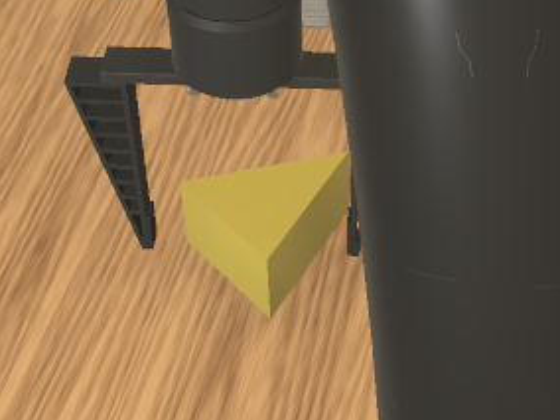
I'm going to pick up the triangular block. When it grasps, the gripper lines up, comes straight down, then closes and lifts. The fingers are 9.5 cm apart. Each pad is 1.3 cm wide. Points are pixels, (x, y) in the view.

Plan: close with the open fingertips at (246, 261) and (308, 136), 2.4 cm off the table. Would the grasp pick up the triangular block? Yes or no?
No
